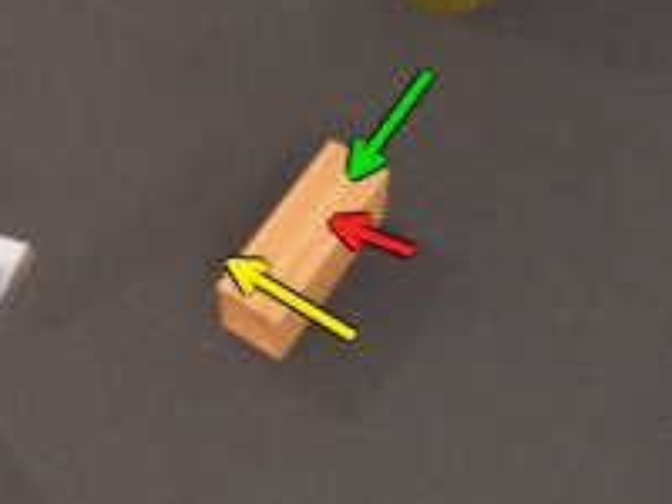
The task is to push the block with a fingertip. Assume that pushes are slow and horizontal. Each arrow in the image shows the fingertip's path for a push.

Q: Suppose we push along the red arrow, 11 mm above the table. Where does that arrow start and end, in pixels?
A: From [409, 250] to [336, 222]

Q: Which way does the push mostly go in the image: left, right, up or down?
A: left

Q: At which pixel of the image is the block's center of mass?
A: [306, 248]

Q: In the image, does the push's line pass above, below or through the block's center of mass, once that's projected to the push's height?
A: Above it

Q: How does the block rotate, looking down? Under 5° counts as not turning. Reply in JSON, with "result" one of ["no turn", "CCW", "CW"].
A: {"result": "CCW"}
